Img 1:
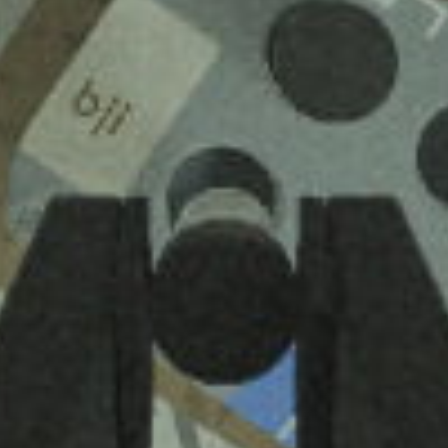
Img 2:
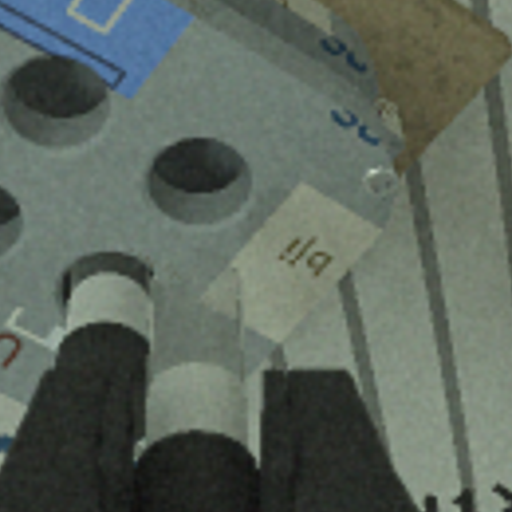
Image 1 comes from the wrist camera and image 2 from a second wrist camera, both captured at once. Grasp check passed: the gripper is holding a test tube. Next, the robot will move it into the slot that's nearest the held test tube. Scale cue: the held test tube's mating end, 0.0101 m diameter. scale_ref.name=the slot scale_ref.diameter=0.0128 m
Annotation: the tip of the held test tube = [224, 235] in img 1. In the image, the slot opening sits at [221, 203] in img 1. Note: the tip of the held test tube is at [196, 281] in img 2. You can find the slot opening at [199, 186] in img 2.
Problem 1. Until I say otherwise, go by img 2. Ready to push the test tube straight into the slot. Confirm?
Yes. It's lined up and straight, so slide it straight in.
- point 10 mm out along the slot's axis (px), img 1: [220, 215]
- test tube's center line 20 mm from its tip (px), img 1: [224, 267]
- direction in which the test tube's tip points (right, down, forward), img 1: [0.00, -0.19, 0.98]
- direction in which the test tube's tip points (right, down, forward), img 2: [0.00, -0.70, 0.71]
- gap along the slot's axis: 20.1 mm
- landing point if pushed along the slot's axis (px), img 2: [196, 181]
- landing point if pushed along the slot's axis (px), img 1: [224, 209]
